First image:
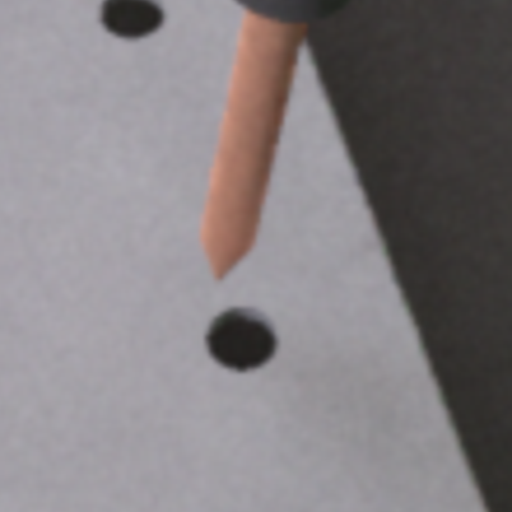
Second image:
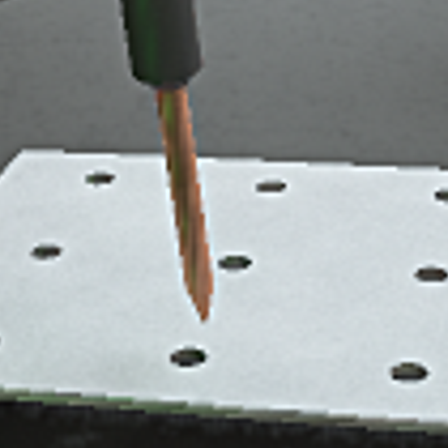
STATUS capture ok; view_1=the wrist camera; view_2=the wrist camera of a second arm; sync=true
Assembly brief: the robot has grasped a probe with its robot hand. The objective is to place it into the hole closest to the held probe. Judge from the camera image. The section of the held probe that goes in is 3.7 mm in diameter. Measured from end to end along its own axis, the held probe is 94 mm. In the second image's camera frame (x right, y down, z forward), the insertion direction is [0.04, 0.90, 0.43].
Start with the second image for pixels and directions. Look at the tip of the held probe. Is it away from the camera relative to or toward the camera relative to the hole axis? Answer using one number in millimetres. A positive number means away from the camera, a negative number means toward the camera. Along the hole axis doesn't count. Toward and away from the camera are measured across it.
0

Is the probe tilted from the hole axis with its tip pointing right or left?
right

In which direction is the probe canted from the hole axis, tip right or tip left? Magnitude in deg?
right, 4.8°

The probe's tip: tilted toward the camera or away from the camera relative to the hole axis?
away

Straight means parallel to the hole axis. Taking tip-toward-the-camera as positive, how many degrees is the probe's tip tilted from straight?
-6.1 degrees
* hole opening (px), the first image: (242, 338)
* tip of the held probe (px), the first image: (218, 277)
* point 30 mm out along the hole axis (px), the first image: (233, 92)
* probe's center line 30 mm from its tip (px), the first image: (273, 28)
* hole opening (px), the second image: (188, 357)
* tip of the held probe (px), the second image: (205, 322)
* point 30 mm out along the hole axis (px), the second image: (176, 145)
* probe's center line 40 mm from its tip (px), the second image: (163, 43)
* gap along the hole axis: 5 mm
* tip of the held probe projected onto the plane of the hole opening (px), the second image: (206, 355)
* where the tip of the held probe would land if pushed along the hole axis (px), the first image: (220, 314)

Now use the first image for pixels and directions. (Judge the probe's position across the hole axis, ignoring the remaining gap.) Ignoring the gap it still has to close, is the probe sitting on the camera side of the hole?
No

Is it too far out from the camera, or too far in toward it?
Too far out from the camera, 2 mm.
